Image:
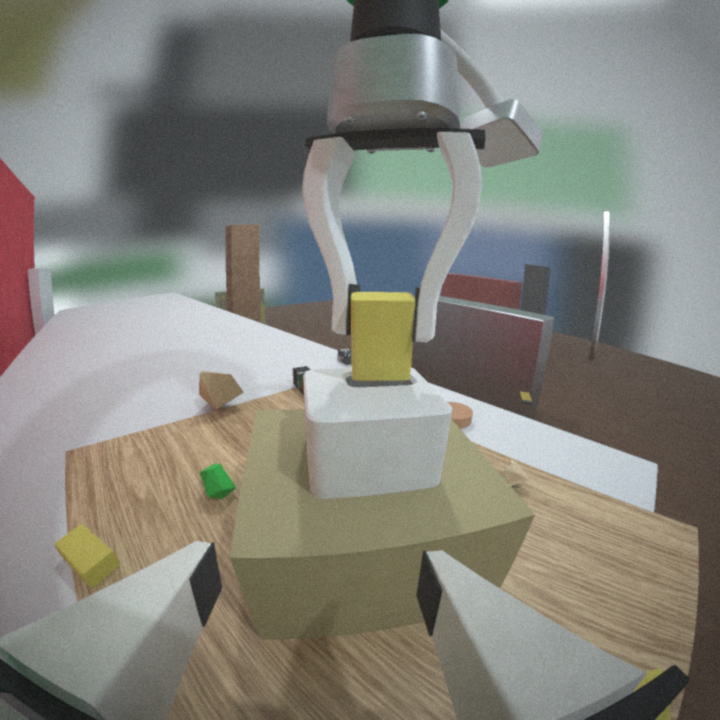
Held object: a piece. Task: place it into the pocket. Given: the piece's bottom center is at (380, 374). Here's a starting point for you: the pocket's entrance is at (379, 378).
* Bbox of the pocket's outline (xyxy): [344, 370, 416, 386]
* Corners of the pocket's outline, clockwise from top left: (344, 372), (404, 370), (416, 383), (349, 386)
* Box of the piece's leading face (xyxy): [352, 367, 409, 380]
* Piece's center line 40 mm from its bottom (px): (382, 297)
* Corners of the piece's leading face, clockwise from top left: (353, 368), (406, 367), (409, 380), (352, 380)
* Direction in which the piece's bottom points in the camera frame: [0.01, 0.90, 0.43]
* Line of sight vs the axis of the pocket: 69 deg
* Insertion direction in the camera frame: [-0.03, 0.95, 0.30]
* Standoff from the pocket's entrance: 2.3 mm
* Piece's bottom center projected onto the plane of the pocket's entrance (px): (380, 378)
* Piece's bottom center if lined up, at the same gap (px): (379, 373)
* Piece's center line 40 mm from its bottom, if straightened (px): (384, 295)

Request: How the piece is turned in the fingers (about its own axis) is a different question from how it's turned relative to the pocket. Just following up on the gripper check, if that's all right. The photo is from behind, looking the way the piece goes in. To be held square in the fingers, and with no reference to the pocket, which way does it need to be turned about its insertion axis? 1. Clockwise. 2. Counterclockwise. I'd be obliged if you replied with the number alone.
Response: 1

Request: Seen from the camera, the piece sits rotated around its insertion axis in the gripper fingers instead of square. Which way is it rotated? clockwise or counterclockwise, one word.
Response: counterclockwise

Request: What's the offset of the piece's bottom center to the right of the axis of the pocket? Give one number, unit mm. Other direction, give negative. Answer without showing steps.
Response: 0.7

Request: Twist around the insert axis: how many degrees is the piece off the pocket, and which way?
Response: 10°, clockwise

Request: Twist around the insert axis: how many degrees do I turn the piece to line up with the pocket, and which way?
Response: 10°, counterclockwise

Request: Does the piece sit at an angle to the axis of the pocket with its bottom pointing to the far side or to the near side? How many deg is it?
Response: Far side, 8 deg

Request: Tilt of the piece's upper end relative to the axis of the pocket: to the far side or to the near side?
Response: Near side
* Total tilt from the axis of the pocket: 8 deg
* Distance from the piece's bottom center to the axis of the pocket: 0.7 mm
